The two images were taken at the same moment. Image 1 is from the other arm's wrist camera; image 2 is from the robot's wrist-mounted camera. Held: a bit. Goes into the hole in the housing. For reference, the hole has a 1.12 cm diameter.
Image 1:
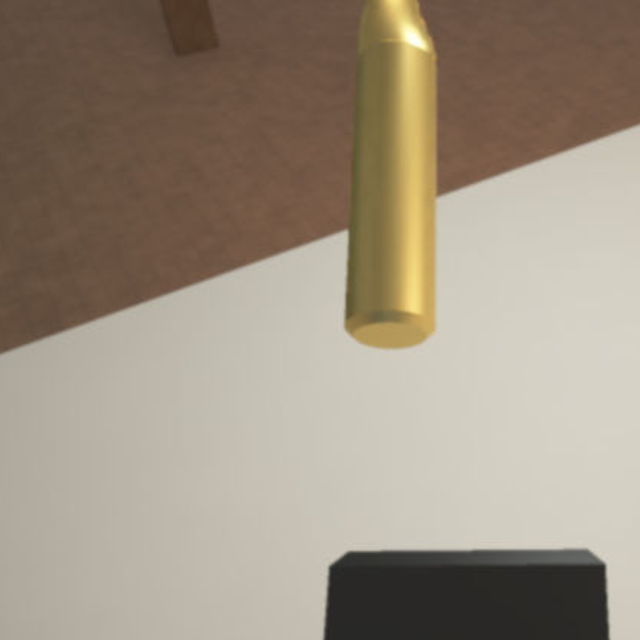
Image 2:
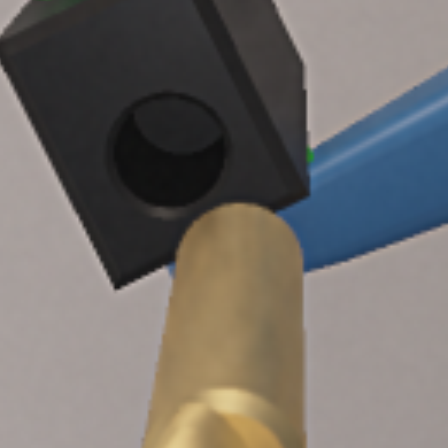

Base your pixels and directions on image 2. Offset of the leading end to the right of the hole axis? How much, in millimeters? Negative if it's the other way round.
+8.2
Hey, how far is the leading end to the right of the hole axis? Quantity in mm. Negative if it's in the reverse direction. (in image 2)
+8.2
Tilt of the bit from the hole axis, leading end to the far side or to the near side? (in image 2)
Near side
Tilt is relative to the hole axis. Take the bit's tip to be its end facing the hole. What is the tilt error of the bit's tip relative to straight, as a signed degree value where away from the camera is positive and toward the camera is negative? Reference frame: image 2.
-2°
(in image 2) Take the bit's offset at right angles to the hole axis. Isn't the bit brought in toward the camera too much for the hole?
No
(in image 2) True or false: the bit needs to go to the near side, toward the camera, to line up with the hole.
True
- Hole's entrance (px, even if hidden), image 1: [439, 558]
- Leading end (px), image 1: [390, 336]
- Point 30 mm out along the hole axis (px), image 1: [445, 312]
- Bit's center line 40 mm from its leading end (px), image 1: [396, 65]
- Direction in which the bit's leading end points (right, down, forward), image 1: [0.04, 0.92, -0.40]
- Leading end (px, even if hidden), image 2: [240, 261]
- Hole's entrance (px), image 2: [168, 155]
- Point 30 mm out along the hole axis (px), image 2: [145, 246]
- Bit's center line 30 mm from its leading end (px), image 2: [228, 407]
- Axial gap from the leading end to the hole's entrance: 24.7 mm
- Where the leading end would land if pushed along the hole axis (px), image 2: [246, 184]
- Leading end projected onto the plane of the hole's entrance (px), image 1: [379, 553]
